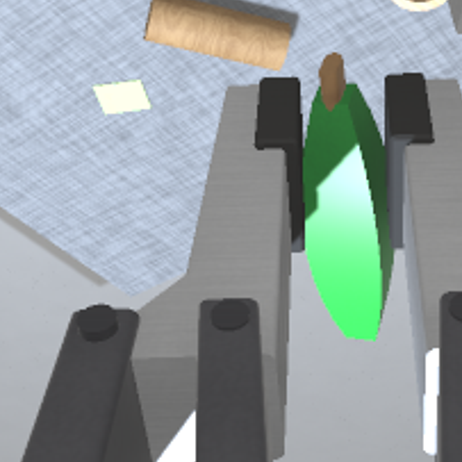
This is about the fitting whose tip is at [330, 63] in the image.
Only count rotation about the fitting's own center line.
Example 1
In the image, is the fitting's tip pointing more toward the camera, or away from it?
Toward
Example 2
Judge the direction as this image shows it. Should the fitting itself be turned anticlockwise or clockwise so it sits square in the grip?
Anticlockwise
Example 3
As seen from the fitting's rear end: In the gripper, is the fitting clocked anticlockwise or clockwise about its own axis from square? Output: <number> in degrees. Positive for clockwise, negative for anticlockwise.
-15
